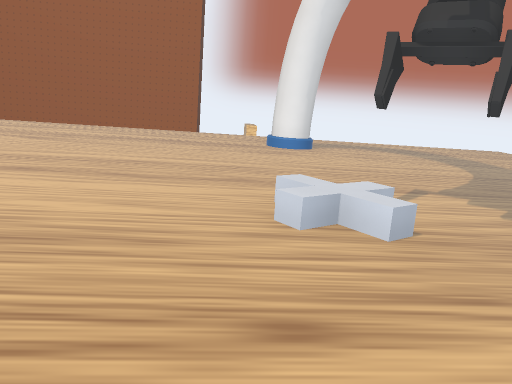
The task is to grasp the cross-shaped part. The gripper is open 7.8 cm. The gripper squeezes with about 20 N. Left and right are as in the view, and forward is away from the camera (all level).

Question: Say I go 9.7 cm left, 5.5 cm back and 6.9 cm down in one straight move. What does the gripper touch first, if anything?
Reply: The cross-shaped part
